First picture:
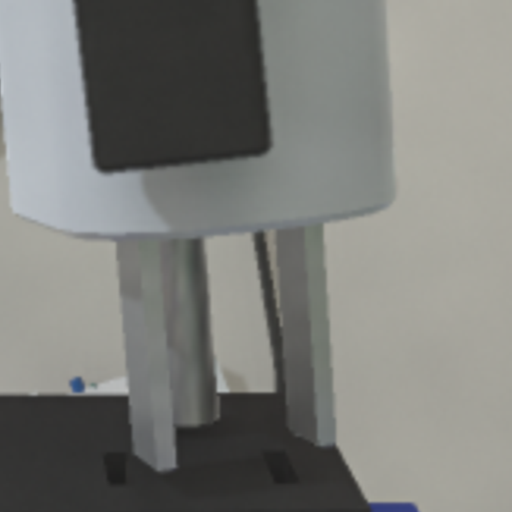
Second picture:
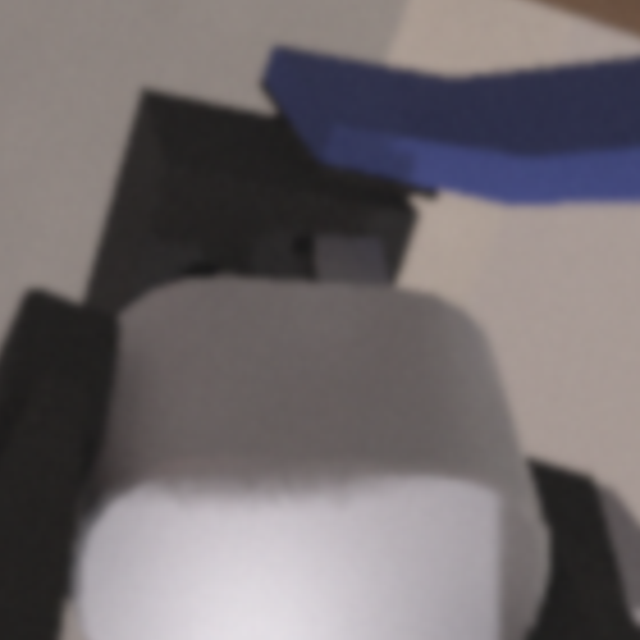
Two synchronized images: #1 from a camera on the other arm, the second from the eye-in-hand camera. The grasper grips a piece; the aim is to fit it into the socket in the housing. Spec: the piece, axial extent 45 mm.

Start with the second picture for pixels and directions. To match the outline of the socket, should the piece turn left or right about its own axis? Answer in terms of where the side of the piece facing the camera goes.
Right
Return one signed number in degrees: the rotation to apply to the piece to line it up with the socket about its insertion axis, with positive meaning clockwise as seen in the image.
11.3
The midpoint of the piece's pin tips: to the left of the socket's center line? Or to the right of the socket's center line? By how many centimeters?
Right, 0.3 cm
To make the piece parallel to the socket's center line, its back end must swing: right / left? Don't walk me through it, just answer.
Right
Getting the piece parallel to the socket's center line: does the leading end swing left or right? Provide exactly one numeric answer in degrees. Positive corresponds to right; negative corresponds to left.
-9.4
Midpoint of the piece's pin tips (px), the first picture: (213, 439)
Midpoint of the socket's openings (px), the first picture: (191, 444)
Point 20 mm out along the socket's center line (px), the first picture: (199, 200)
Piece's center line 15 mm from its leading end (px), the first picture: (198, 251)
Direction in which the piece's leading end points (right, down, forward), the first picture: [0.08, 0.98, 0.19]
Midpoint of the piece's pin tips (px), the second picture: (288, 293)
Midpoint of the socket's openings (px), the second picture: (258, 296)
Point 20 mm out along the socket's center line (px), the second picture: (298, 400)
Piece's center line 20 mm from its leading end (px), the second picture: (297, 410)
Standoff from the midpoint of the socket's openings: 0.1 cm
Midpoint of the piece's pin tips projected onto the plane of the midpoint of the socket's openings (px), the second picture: (285, 287)
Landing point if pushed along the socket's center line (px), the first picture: (212, 455)
